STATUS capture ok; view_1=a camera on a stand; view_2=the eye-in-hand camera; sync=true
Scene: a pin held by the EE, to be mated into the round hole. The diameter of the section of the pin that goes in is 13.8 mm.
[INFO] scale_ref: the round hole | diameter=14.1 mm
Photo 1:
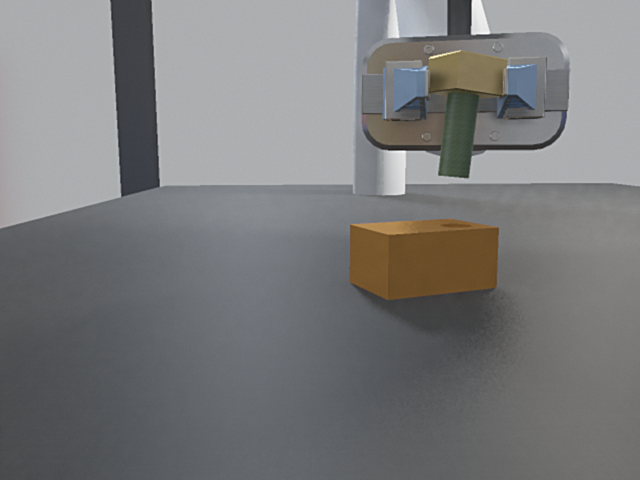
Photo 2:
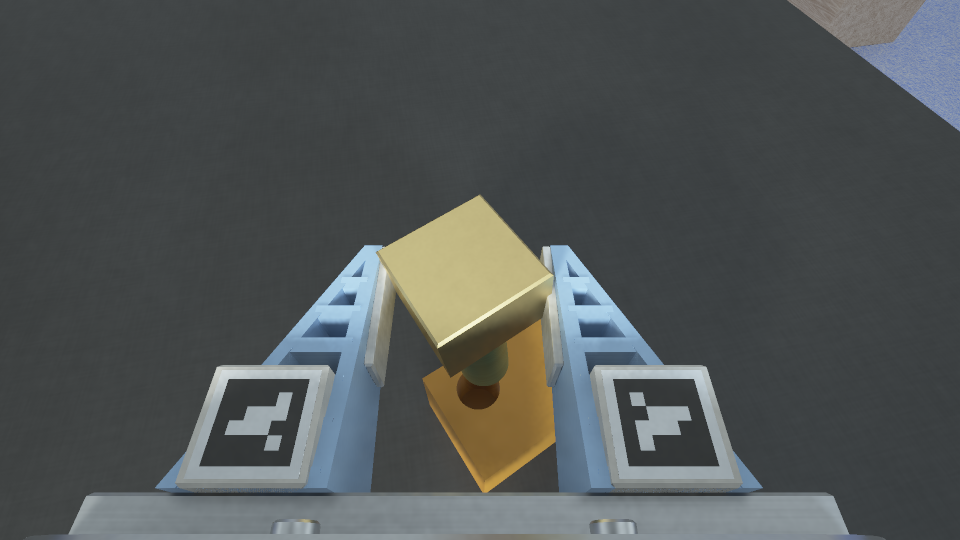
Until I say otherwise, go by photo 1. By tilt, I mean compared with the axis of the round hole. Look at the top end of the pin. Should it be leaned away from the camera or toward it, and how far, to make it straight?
Toward the camera, 3 degrees

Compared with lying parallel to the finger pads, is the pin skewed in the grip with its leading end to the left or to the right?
left

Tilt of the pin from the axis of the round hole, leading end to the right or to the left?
left

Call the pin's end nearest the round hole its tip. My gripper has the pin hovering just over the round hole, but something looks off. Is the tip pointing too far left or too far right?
Too far left.

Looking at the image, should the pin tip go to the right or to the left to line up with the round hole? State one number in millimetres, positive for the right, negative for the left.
2

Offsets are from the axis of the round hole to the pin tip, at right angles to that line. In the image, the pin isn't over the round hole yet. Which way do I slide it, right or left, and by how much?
Right, 2 mm
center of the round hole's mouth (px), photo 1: (455, 225)
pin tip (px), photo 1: (453, 177)
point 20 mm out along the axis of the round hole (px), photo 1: (457, 181)
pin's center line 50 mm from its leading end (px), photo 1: (467, 62)
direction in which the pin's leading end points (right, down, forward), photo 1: [-0.09, 0.99, 0.12]
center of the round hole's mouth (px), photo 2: (478, 387)
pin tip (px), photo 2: (484, 362)
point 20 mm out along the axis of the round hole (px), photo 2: (478, 363)
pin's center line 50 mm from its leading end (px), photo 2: (462, 267)
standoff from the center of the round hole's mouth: 22 mm
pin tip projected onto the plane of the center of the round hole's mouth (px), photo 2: (483, 388)
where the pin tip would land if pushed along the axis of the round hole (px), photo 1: (451, 225)
